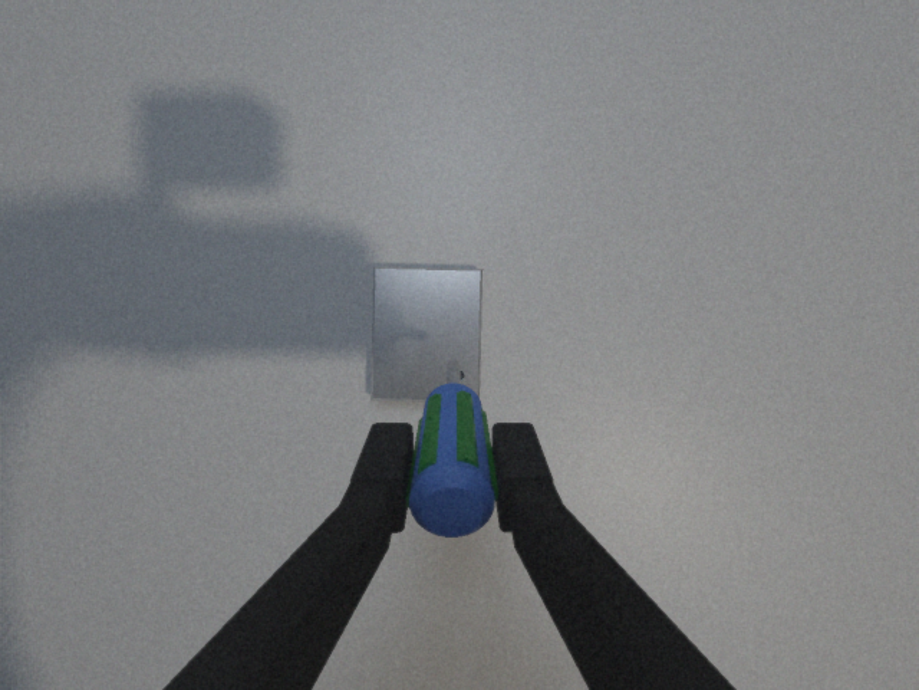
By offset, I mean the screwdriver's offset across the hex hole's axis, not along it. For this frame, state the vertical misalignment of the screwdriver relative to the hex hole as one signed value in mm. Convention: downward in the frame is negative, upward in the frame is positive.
+7.5 mm

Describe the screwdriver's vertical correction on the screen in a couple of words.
Move it down

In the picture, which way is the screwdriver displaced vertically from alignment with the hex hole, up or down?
Up

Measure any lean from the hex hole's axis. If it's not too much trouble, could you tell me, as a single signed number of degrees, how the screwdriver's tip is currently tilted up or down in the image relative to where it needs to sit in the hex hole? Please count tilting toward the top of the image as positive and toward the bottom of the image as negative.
+17°

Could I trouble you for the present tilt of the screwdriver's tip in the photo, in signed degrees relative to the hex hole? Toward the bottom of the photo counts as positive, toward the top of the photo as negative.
-17°

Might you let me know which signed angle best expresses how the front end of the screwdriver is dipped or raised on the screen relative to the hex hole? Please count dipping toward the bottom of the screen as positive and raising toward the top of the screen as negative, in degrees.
-17°

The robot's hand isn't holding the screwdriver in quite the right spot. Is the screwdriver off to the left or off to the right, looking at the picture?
It's off to the left.

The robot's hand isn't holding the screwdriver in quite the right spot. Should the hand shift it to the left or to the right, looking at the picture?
It should shift it to the right.

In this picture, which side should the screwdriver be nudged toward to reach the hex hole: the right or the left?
It should be nudged toward the right.
